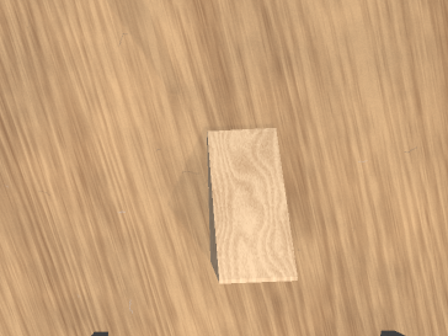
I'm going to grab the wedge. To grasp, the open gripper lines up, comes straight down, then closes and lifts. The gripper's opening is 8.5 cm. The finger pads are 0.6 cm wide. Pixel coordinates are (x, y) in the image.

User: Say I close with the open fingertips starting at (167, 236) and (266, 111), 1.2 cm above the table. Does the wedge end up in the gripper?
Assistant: No
